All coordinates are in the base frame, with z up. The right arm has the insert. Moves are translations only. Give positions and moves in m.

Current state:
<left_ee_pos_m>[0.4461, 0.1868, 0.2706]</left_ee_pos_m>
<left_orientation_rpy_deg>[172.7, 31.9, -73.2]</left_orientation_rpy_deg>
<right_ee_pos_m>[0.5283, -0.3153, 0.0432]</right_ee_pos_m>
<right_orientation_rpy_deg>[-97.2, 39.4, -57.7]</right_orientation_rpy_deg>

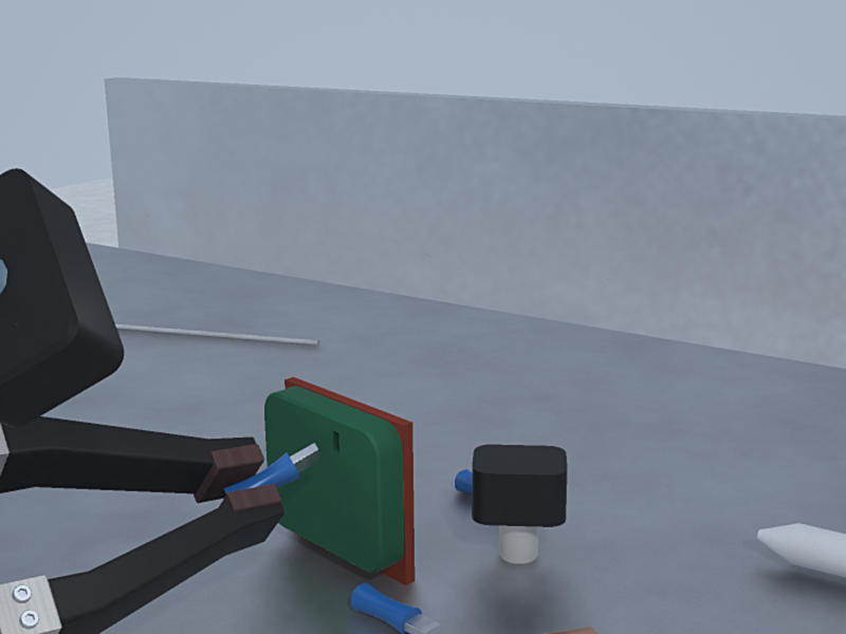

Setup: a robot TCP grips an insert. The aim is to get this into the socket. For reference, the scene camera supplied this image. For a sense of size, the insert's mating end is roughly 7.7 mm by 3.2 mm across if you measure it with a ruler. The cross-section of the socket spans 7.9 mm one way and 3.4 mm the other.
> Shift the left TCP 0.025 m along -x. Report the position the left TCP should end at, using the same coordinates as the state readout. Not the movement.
[0.4211, 0.1868, 0.2706]
